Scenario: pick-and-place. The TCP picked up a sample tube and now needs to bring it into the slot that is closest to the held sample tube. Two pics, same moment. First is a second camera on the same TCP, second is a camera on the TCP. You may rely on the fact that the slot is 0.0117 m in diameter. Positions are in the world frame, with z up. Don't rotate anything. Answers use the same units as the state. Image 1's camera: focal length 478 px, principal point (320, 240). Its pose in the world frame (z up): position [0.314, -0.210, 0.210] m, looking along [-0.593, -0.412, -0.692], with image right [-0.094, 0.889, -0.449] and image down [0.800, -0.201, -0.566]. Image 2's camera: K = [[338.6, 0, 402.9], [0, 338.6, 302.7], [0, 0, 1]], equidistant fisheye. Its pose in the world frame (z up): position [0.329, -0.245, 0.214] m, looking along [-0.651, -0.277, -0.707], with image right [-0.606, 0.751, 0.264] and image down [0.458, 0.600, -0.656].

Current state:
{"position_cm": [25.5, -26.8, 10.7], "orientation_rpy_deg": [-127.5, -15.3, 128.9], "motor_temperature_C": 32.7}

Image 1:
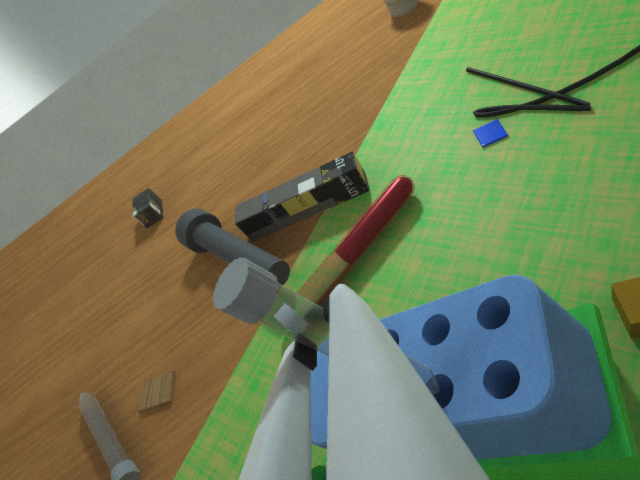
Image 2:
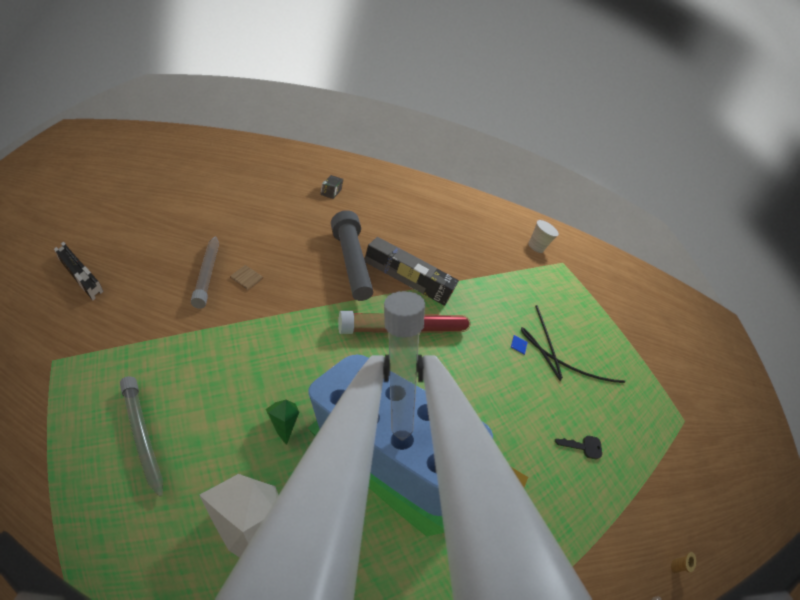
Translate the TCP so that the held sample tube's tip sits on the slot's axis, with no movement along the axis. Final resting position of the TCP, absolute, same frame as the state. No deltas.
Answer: [25.6, -26.8, 10.7]
